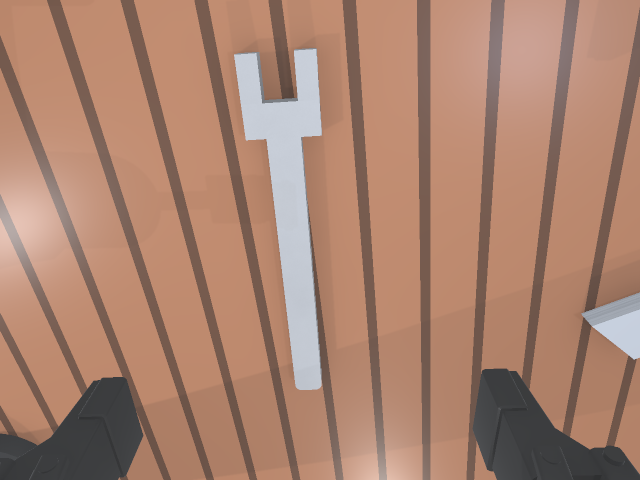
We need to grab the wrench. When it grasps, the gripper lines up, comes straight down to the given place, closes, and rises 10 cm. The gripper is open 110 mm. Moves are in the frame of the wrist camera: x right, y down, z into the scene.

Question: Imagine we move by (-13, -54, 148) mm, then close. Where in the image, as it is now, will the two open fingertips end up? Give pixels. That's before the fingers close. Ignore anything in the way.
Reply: (208, 241) and (377, 236)

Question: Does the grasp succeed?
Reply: No
